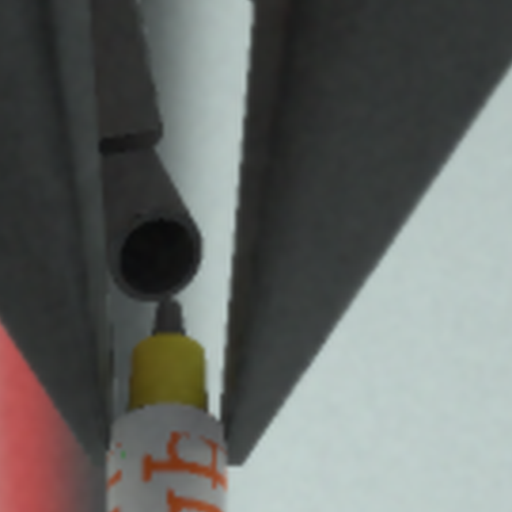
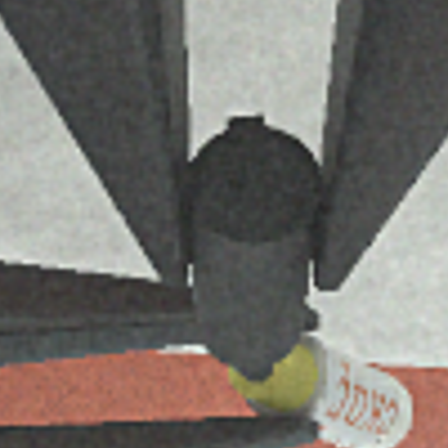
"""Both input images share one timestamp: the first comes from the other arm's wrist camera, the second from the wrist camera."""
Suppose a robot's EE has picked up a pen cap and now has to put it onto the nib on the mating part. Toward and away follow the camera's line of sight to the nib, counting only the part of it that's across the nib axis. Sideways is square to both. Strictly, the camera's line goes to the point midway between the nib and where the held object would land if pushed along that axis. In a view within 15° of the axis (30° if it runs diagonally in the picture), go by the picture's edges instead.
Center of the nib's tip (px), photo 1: [169, 306]
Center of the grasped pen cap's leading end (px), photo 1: [156, 257]
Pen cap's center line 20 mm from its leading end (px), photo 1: [127, 195]
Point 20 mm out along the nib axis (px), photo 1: [170, 183]
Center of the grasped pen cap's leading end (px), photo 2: [249, 320]
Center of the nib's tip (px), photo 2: [237, 356]
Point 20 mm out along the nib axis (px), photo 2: [176, 331]
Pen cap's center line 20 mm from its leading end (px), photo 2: [252, 240]
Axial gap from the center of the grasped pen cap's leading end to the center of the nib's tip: 14 mm
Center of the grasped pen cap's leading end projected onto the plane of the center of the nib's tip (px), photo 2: [286, 339]
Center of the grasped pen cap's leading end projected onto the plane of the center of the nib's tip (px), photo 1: [155, 338]
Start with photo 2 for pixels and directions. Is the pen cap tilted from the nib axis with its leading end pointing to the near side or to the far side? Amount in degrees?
16° to the far side
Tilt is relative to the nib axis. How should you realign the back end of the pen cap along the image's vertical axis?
Tilt it down
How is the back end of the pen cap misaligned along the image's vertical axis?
Tilted up
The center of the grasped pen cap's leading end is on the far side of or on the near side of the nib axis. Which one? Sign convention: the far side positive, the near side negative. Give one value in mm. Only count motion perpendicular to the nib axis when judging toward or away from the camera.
-6
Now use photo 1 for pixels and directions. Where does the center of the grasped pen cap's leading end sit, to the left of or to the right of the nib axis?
Left
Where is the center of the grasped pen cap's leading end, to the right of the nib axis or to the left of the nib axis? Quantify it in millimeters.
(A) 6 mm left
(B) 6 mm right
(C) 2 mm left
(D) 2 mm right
C
